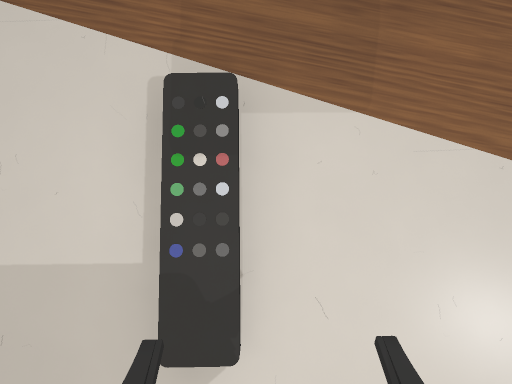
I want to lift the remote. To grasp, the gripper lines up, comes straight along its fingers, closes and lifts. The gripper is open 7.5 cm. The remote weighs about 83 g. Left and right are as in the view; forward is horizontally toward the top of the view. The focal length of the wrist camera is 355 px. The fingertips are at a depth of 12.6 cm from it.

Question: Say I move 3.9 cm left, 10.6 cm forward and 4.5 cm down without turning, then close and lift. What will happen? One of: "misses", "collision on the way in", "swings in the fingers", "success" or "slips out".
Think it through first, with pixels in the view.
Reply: Open fingertips: (116, 104) and (261, 103)
Their height above the table: 2.6 cm
Way in: clear.
Between the pads: nothing. They close 1.1 cm short of it.
Answer: misses

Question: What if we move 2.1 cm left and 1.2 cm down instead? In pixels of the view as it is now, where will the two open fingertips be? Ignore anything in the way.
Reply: (115, 333) and (309, 330)

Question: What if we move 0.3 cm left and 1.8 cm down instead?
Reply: (166, 329) and (351, 326)
